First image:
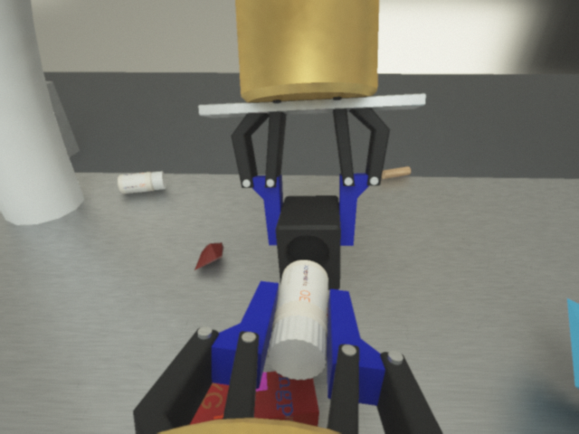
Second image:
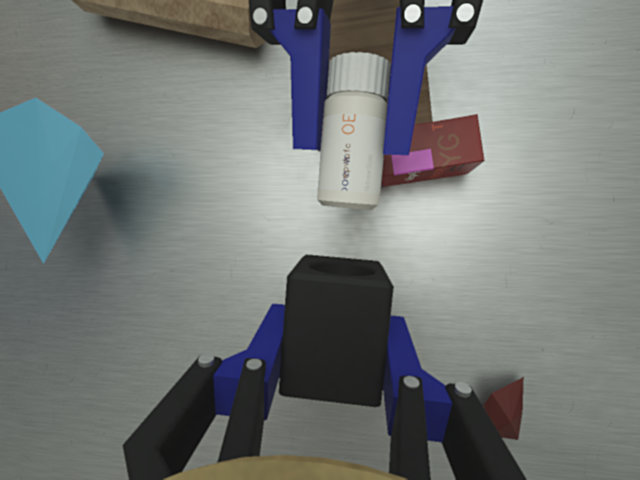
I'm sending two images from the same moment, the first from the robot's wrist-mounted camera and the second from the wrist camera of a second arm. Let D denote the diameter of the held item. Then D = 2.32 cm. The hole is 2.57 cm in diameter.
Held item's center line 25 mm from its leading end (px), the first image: (301, 310)
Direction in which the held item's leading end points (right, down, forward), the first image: [0.11, -0.45, 0.89]
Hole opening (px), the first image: (307, 255)
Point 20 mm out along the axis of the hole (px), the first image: (305, 276)

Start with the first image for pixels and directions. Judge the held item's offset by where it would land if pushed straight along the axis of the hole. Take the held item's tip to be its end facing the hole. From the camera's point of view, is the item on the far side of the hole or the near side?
The near side
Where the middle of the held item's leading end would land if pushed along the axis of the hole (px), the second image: (341, 268)
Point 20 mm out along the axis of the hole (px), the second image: (347, 216)
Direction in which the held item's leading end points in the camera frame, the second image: [-0.08, 0.99, 0.12]
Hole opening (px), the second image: (342, 267)
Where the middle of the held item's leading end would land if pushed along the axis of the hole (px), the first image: (307, 251)
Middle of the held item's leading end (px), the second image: (347, 207)
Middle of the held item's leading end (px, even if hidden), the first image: (305, 276)
